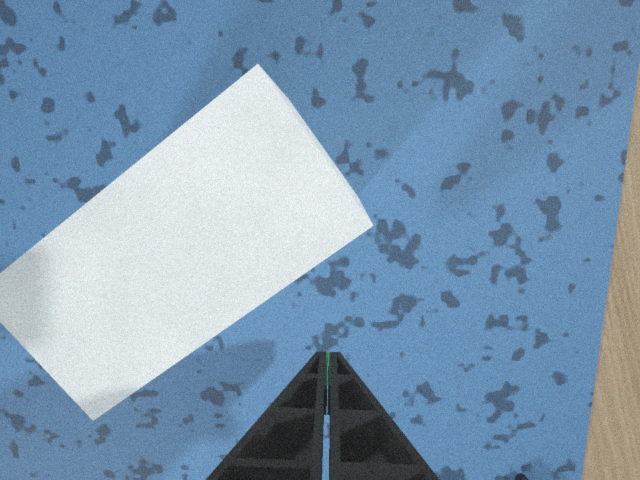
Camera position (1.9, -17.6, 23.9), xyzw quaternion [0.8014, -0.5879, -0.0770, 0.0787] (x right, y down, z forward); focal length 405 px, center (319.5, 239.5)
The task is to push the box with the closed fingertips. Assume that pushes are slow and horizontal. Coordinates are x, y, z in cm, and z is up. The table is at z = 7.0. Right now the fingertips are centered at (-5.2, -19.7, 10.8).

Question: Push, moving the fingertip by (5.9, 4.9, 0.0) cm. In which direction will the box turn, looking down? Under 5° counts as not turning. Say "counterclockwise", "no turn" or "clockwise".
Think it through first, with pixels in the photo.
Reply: The push goes from (327, 364) to (238, 162).
In the photo, it goes mostly up.
The center of mass is at (206, 234). Projected to the push's height, it's at (202, 237).
The push's line passes right of the center of mass.
Pushing up, right of the center of mass, turns it counterclockwise.
Answer: counterclockwise
